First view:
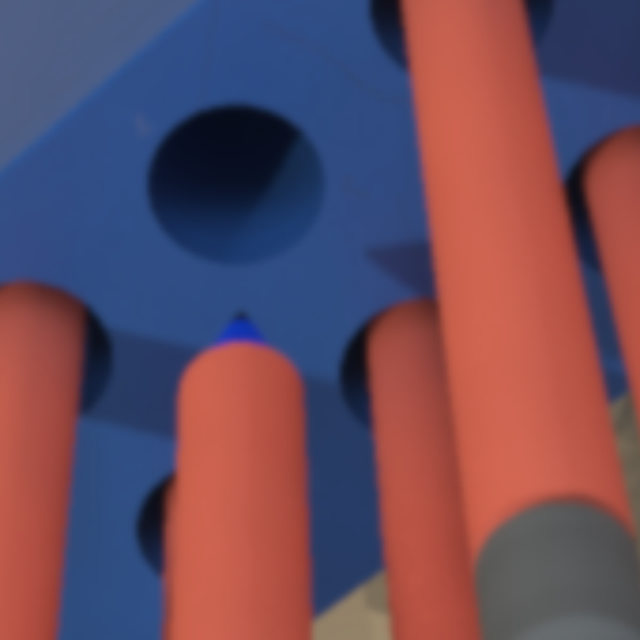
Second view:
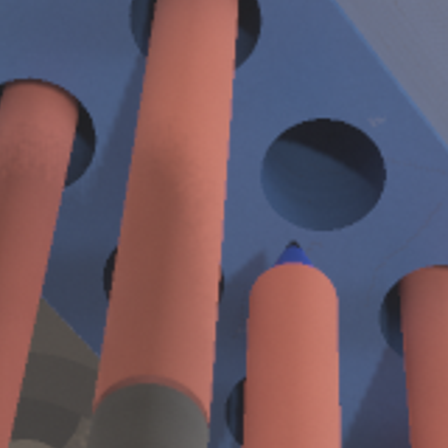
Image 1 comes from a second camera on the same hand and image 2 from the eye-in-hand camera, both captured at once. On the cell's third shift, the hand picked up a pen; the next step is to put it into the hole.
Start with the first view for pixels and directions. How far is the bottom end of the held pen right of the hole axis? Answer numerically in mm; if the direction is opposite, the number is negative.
+0.4
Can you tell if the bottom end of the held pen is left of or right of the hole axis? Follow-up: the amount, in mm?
0.4 mm right
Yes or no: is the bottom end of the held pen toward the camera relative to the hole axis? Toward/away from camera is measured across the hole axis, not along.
No
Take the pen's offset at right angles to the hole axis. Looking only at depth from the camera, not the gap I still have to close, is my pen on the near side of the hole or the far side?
It's on the far side.
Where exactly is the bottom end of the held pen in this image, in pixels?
(241, 316)
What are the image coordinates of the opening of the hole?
(236, 185)
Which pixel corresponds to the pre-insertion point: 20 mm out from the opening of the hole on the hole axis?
(235, 321)
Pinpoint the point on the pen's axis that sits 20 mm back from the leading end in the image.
(241, 471)
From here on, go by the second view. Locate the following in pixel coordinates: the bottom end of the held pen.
(293, 243)
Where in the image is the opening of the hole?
(323, 175)
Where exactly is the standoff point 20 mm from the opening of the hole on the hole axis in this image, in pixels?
(324, 274)
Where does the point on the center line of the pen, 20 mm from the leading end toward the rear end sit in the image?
(292, 355)
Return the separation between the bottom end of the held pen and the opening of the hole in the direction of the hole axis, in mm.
14.0
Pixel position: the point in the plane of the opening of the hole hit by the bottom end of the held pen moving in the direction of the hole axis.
(294, 176)
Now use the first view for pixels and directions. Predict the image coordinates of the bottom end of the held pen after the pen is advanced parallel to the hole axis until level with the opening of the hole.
(241, 222)
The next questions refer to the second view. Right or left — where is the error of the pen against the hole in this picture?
Left
